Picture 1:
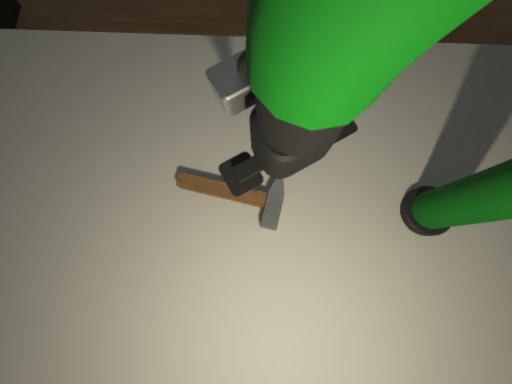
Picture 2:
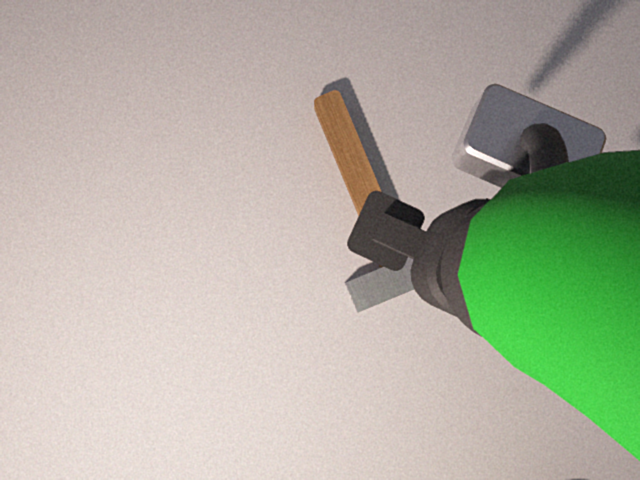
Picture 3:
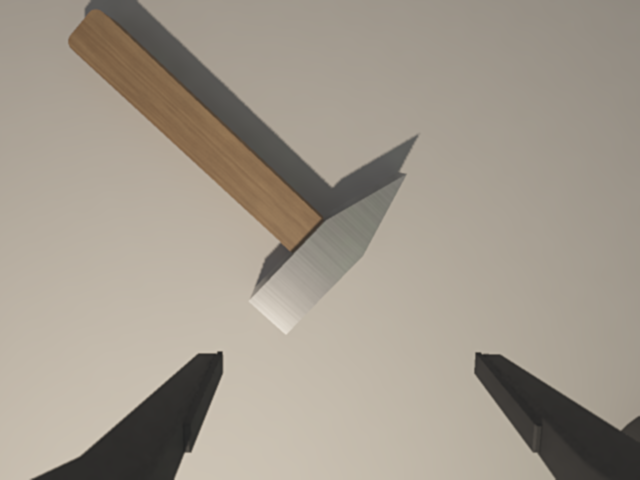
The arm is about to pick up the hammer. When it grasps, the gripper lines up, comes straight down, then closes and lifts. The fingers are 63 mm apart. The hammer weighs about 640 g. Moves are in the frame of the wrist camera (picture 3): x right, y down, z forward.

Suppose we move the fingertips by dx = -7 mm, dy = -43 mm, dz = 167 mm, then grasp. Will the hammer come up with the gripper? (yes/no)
no

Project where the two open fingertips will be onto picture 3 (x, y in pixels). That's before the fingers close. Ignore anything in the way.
[266, 217] and [375, 218]
